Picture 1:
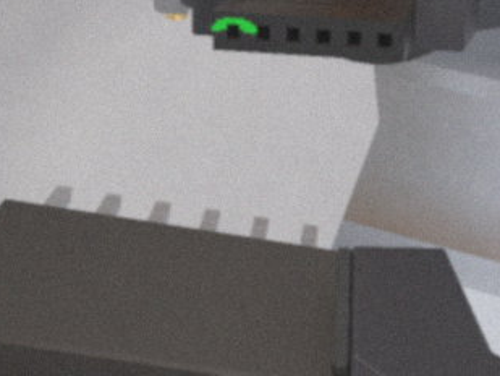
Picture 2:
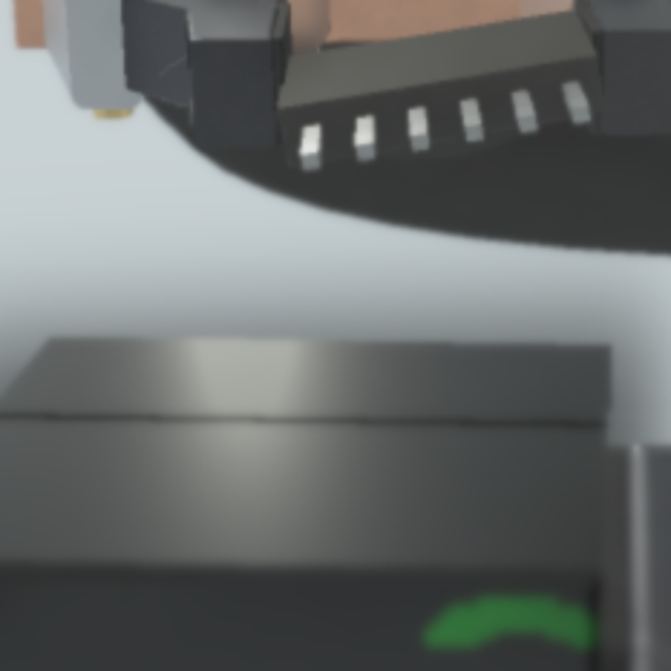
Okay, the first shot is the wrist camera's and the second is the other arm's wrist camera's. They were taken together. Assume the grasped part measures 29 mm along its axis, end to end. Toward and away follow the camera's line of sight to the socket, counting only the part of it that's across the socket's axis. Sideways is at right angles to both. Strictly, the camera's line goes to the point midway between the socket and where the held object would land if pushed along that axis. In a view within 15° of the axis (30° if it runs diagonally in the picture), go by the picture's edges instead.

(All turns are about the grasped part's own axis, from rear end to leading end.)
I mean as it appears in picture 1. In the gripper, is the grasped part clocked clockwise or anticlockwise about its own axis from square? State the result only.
Clockwise
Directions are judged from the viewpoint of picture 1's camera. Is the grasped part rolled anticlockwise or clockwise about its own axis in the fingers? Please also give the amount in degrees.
Clockwise, 8 degrees
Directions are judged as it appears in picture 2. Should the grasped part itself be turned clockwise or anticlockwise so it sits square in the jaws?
Clockwise
